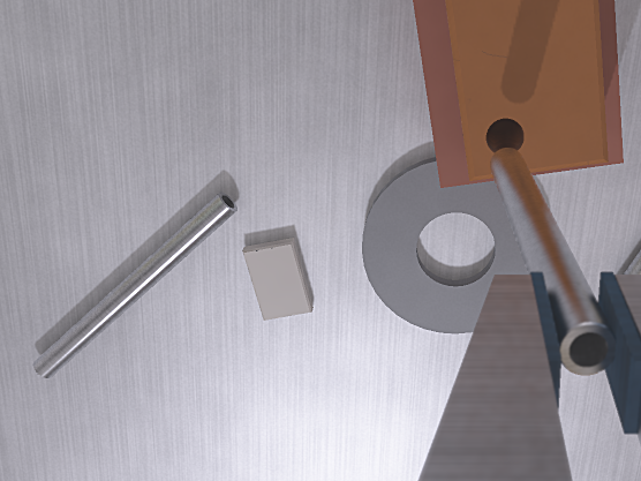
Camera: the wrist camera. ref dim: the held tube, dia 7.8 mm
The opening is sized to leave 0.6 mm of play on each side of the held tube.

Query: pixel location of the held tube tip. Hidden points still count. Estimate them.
(507, 164)
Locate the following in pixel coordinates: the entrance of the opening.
(505, 137)
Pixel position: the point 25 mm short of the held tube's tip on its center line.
(521, 198)
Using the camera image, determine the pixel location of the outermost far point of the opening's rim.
(510, 155)
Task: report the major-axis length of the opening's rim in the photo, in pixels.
39
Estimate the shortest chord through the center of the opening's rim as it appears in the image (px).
37
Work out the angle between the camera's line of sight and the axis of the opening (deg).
15
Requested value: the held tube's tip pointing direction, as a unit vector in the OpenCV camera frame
[-0.06, -0.40, 0.92]
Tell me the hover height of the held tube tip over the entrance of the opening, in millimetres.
11
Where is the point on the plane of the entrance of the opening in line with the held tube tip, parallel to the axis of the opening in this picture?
(503, 150)
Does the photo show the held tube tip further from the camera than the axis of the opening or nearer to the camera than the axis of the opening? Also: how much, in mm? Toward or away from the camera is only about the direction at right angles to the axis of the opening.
3 mm further
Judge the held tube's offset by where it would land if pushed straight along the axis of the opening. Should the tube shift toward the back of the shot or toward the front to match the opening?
Toward the front
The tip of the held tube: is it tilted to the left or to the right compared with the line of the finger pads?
left
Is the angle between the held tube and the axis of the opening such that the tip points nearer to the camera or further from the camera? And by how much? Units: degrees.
0°
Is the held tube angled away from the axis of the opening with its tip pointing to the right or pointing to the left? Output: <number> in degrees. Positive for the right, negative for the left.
-2
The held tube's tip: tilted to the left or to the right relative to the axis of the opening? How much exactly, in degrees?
2° left
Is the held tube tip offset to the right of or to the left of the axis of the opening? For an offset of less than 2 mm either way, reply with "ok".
ok
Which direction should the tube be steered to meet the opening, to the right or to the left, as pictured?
It should be steered to the right.
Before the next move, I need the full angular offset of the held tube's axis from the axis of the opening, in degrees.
2
